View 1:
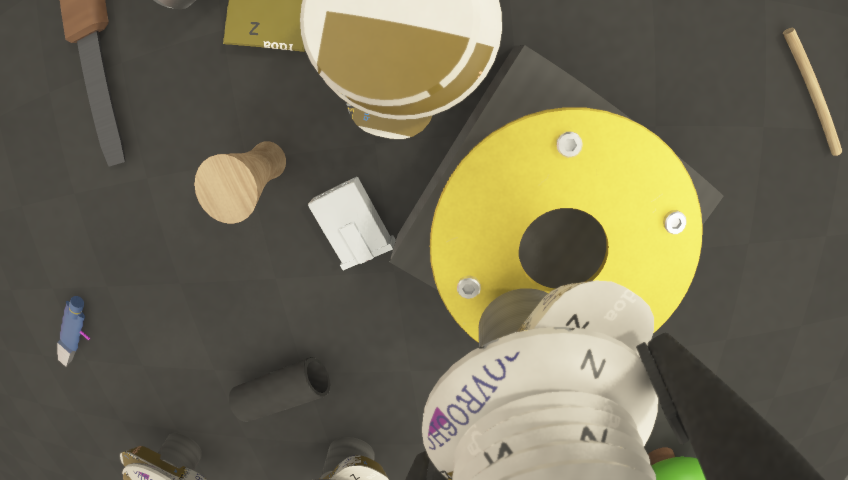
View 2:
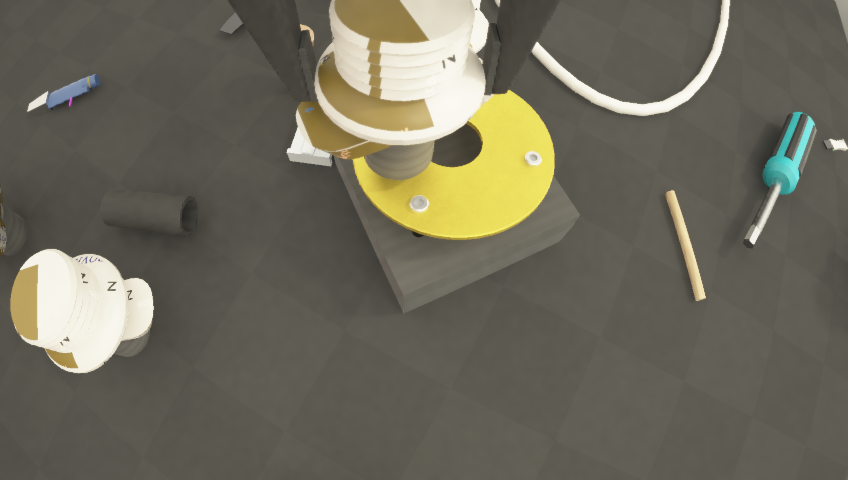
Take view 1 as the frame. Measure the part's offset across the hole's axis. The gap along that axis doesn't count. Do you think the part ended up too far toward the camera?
No
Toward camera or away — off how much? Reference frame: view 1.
13.7 mm away from the camera.
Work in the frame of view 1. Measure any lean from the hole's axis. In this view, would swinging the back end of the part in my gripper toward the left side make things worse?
No
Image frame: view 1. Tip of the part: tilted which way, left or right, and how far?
3° to the left
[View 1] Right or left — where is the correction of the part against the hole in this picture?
Right
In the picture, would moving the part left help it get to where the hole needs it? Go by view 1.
No
